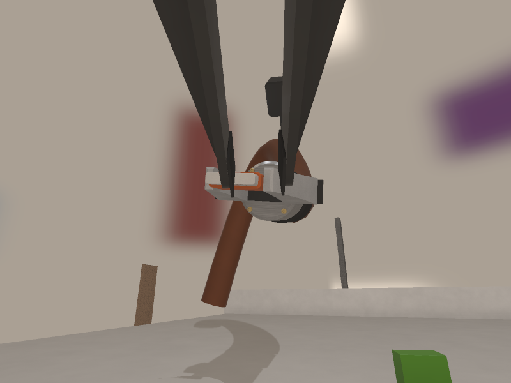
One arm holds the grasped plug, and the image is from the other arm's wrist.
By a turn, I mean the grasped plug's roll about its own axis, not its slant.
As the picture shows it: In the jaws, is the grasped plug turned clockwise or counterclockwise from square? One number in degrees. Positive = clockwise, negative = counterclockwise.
0
